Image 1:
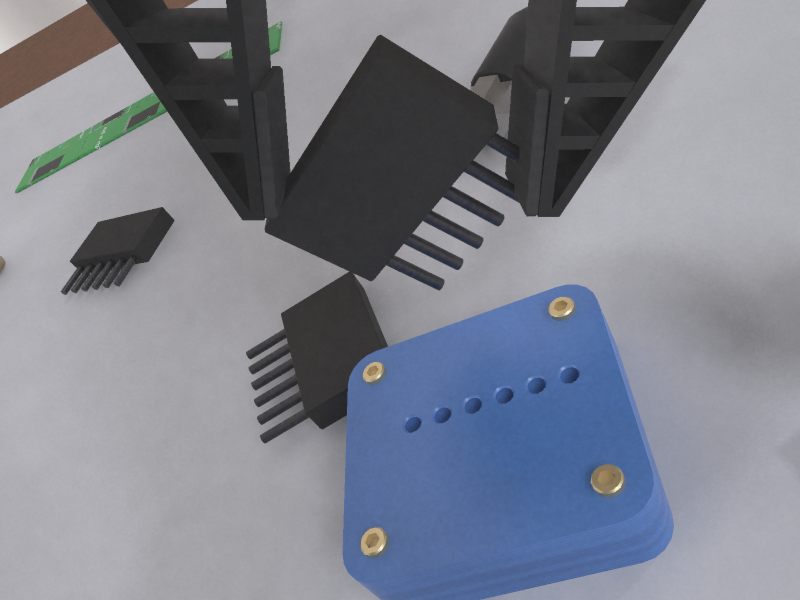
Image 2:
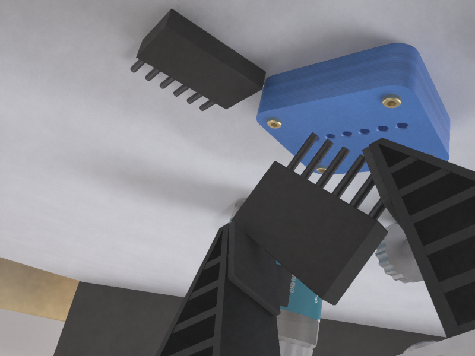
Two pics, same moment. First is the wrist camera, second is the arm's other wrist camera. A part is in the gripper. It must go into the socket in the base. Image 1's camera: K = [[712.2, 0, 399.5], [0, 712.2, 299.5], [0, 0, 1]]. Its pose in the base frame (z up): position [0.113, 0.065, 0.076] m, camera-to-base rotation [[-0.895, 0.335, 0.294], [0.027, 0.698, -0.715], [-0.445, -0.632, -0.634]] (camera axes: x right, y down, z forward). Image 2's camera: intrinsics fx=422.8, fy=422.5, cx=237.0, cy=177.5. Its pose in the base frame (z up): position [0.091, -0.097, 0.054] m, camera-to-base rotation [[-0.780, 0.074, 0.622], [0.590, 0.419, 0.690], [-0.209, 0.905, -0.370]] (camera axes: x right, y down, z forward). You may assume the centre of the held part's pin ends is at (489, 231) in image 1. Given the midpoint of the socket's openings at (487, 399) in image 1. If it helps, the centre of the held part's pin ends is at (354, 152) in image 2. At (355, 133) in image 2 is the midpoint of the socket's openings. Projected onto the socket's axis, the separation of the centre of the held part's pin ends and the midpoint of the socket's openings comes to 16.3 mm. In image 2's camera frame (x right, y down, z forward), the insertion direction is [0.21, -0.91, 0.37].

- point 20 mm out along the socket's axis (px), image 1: (432, 318)
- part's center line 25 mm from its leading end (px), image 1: (345, 154)
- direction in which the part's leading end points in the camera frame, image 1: [0.84, 0.39, 0.38]
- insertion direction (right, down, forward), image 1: [0.44, 0.63, 0.63]
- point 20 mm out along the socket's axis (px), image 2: (347, 199)
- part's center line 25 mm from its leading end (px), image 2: (288, 243)
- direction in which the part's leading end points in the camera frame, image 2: [0.59, -0.81, 0.02]
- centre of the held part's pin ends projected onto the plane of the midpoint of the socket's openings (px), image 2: (362, 92)
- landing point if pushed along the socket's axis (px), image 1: (525, 300)

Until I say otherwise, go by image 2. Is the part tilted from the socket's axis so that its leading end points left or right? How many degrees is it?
right, 27.9°

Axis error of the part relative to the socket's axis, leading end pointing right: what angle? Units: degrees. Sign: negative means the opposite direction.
27.9

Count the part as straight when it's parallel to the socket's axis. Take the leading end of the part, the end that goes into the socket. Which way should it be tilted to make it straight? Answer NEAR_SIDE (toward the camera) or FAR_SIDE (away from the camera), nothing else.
FAR_SIDE

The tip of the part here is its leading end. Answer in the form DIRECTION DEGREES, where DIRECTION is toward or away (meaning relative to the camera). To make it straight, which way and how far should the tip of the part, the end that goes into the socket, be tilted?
away 13.4

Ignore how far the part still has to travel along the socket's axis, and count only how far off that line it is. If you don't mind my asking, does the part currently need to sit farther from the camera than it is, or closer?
farther

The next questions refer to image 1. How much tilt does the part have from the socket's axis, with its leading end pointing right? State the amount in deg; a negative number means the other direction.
29.1

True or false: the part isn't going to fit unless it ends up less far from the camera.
True
